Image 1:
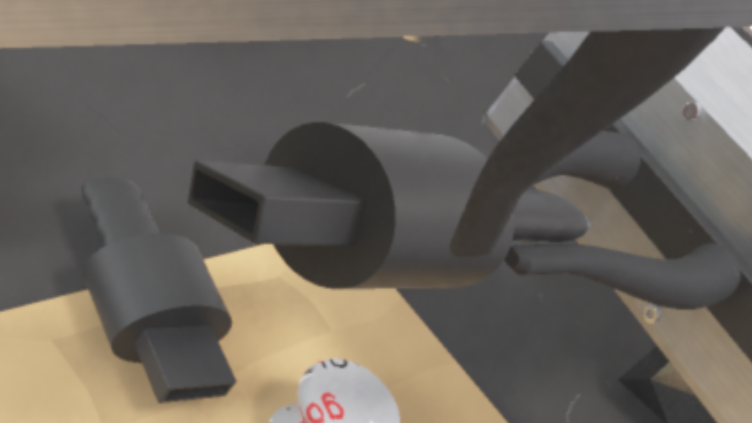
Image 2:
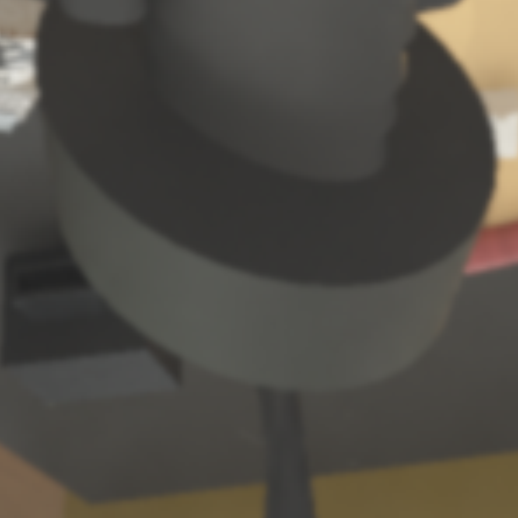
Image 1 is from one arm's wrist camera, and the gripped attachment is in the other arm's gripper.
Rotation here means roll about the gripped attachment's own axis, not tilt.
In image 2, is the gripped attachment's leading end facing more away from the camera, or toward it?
away
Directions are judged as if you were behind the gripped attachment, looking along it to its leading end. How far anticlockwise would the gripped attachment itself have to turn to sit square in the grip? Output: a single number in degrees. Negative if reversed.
30.4
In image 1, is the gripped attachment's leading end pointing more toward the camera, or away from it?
toward
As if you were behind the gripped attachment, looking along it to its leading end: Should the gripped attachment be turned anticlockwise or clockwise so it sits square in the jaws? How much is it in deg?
anticlockwise, 30.4°
